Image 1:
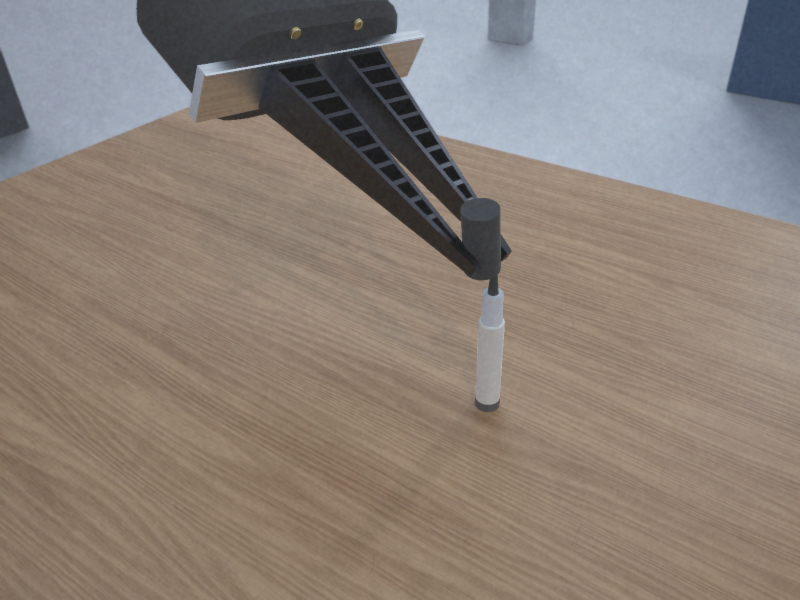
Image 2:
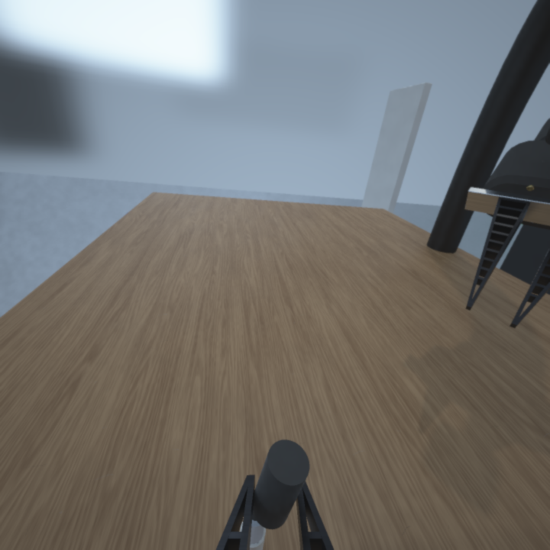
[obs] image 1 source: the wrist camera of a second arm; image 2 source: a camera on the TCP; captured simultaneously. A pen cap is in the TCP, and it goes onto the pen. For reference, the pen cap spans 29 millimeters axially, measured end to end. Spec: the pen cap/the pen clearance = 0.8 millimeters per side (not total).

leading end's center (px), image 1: (482, 268)
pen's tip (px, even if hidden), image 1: (494, 273)
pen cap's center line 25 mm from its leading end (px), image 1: (480, 218)
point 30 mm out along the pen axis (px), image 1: (497, 208)
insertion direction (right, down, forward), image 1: [0.03, 0.81, 0.59]
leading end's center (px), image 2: (270, 505)
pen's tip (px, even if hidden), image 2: (257, 502)
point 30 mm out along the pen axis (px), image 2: (263, 458)
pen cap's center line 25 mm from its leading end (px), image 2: (285, 467)
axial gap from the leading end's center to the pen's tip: 4 mm
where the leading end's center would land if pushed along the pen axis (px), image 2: (269, 510)
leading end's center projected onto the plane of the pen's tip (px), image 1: (481, 276)
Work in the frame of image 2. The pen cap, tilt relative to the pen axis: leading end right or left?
left
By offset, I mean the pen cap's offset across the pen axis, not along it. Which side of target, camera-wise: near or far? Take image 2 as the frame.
Near.
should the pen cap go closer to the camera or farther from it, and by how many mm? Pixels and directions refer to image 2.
farther from the camera, 2 mm
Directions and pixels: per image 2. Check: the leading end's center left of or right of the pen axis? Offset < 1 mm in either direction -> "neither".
right
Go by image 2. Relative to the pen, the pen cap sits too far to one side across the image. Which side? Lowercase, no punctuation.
right
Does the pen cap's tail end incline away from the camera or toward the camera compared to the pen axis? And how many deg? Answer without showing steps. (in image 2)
away, 3°
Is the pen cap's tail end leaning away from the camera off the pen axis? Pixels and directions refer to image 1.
no
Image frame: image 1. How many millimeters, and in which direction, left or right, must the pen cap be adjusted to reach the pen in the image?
5 mm, right
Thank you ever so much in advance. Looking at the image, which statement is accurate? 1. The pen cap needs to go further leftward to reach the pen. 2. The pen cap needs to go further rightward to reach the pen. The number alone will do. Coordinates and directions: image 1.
2
